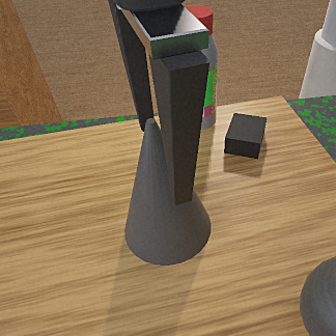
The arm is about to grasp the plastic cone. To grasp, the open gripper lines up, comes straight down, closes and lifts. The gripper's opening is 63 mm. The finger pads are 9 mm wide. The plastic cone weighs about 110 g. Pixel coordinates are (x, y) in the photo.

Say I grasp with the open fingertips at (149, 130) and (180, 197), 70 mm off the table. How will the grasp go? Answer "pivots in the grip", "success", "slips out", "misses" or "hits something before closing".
success
